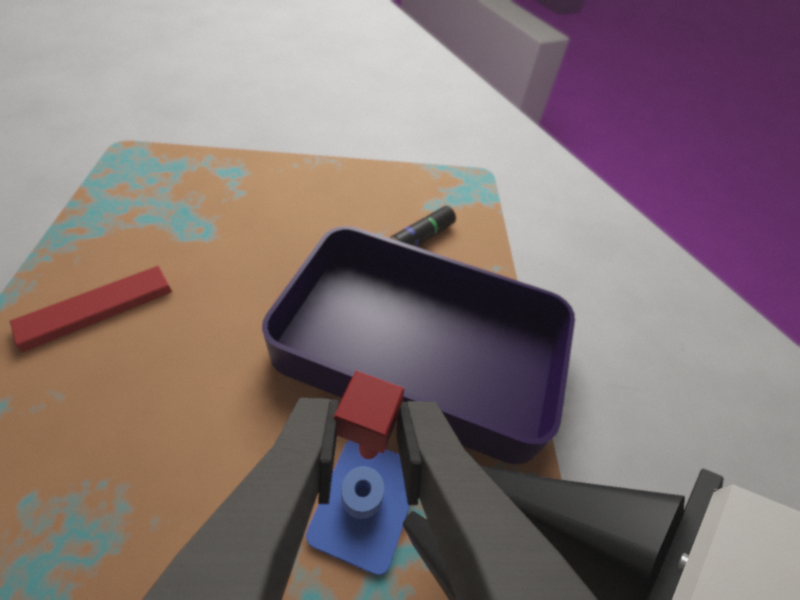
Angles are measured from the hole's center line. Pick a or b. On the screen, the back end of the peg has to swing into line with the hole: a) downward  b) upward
b
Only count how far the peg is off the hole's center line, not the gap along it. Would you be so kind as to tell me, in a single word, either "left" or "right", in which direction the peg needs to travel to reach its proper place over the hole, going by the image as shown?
left
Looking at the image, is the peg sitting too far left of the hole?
No
